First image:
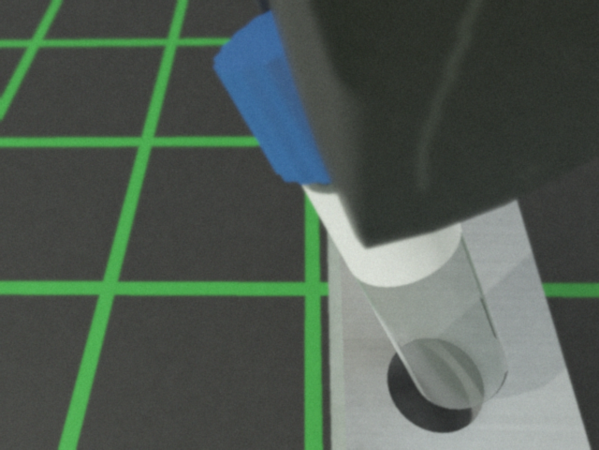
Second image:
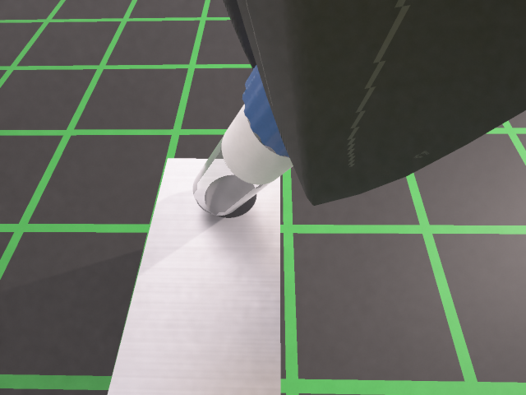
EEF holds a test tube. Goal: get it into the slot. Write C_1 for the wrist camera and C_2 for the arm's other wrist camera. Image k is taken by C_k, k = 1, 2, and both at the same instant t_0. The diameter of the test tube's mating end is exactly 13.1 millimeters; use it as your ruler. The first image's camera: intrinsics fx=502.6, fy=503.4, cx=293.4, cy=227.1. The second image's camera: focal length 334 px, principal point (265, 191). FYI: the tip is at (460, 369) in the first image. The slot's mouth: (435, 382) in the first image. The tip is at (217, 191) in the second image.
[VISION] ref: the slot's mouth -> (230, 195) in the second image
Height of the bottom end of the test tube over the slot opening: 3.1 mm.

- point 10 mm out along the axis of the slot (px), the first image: (451, 357)
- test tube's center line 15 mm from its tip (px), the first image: (429, 302)
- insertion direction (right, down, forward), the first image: [0.02, 0.58, 0.82]
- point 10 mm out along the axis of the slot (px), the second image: (226, 172)
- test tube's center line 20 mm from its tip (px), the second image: (244, 163)
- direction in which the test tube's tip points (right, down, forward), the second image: [-0.40, 0.29, 0.87]
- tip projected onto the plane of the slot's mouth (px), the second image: (218, 198)
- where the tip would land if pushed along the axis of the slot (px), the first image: (455, 376)
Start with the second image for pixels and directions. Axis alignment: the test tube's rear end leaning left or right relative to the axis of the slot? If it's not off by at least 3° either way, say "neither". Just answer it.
right
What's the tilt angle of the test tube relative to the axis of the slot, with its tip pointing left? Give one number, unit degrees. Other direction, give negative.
+20.2
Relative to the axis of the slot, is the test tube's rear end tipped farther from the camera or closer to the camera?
closer
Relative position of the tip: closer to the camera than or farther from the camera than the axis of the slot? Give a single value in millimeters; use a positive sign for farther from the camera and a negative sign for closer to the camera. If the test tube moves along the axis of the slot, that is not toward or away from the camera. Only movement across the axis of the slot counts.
-0.1
